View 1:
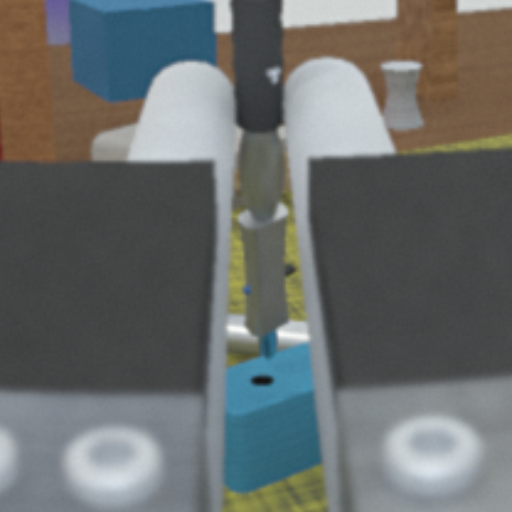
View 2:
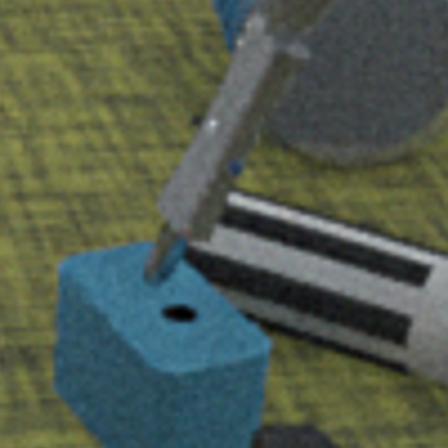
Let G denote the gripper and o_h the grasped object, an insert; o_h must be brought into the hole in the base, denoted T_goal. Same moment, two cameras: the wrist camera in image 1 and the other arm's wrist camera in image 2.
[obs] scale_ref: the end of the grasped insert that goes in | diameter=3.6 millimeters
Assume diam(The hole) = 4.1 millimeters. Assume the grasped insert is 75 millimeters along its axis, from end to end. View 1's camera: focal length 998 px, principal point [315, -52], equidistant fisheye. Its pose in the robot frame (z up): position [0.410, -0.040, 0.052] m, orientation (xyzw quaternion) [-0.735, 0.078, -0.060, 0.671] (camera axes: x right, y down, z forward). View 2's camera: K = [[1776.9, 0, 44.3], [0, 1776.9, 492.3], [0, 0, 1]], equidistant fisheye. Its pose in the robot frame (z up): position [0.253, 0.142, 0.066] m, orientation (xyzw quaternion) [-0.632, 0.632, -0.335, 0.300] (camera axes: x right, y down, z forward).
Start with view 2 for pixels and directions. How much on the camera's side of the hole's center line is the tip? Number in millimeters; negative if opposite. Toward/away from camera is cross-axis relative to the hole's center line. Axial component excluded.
-1
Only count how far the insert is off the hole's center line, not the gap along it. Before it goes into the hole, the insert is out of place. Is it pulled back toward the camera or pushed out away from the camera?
Pushed out
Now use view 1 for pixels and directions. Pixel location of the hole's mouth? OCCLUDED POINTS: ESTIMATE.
[262, 380]
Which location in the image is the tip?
[268, 356]
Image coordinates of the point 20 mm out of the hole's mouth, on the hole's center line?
[258, 280]
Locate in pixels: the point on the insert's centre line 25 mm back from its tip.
[264, 257]
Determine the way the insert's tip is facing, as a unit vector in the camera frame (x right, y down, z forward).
[0.00, 0.91, 0.42]
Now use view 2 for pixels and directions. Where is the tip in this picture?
[149, 283]
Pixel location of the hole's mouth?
[179, 313]
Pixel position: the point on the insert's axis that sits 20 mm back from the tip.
[223, 143]
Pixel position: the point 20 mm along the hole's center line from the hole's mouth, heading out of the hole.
[195, 158]
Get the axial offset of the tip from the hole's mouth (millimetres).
3
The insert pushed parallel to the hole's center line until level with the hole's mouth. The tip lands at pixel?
[148, 304]
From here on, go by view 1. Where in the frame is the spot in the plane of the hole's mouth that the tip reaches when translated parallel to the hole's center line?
[268, 370]
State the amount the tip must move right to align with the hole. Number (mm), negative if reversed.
-1
